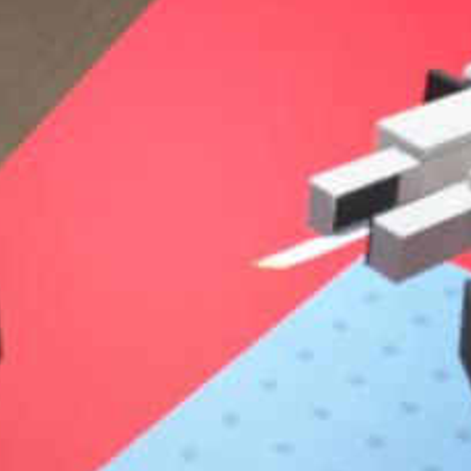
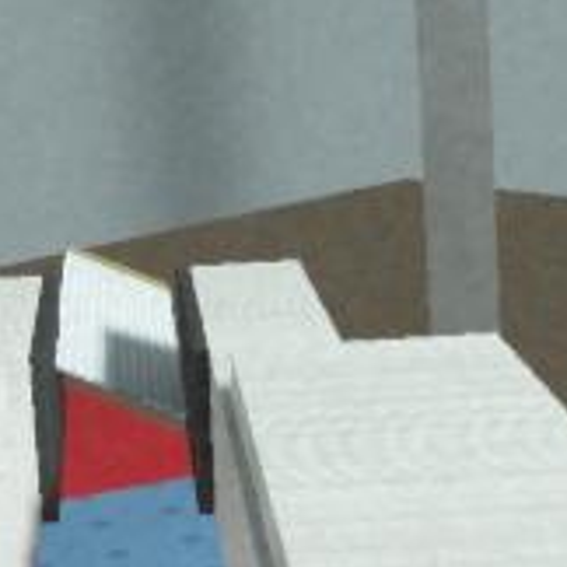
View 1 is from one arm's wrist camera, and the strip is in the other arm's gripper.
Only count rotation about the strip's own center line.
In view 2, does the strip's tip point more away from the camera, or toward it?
away
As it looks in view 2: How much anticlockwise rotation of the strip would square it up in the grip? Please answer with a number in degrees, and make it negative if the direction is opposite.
26
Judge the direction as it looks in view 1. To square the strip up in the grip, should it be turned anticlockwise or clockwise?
clockwise
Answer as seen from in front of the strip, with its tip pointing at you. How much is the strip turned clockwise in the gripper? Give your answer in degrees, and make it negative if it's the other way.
-26
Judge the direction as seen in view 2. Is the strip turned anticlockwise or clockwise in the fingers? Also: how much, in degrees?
clockwise, 26 degrees
